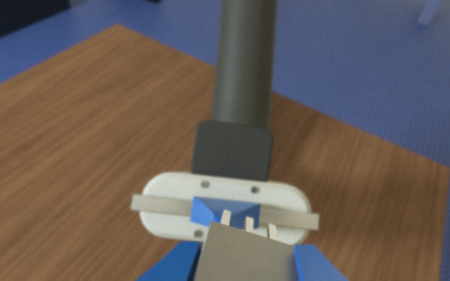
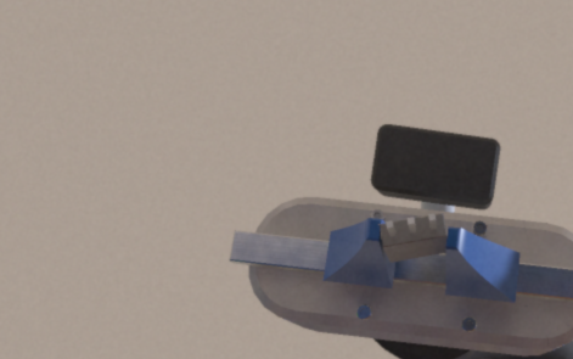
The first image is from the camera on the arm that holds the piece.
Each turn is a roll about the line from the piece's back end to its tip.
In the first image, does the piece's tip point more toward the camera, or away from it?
away

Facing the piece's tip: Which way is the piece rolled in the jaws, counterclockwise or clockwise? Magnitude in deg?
17° counterclockwise

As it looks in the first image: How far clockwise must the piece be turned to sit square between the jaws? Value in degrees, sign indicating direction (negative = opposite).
-17
